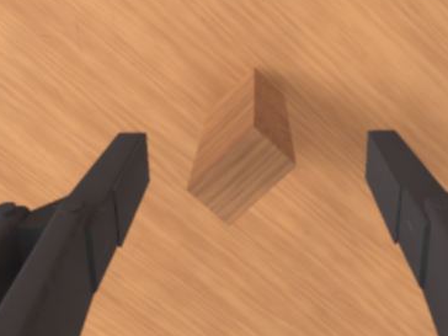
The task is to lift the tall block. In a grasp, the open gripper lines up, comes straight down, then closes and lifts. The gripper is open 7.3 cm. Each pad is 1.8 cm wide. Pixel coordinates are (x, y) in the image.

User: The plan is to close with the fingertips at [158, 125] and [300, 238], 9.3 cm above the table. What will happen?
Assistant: The fingers miss it, and close on air.
